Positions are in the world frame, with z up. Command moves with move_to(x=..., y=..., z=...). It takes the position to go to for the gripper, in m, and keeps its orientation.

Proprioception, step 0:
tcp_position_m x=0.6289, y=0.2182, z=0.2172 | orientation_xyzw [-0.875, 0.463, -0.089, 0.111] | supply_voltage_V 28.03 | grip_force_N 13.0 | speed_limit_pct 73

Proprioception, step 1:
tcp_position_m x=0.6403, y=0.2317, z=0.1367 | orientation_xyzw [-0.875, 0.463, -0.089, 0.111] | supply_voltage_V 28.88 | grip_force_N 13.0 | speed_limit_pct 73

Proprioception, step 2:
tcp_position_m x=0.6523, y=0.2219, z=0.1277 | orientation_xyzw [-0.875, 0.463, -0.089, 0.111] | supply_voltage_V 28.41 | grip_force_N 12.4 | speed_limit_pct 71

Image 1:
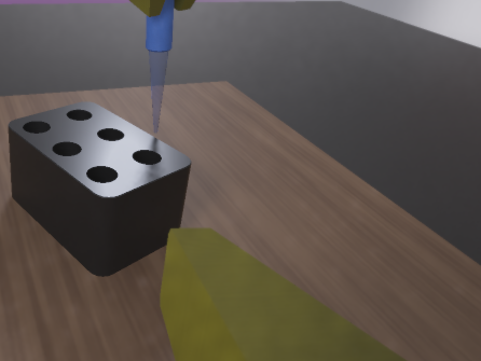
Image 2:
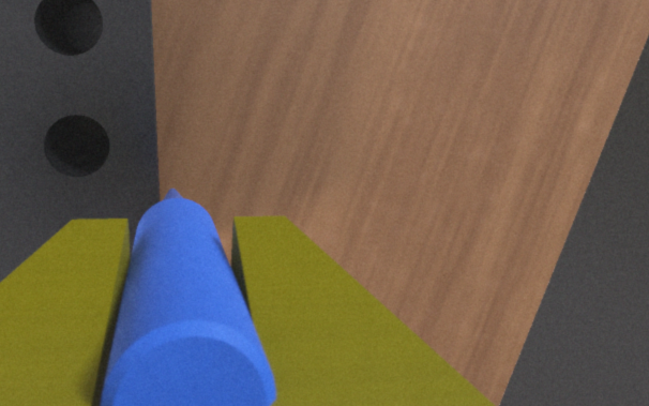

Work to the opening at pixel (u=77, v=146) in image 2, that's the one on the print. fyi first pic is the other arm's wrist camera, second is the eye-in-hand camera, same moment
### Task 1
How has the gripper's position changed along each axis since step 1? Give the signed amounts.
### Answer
x=0.0120, y=-0.0098, z=-0.0090
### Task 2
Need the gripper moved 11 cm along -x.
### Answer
move_to(x=0.5423, y=0.2219, z=0.1277)
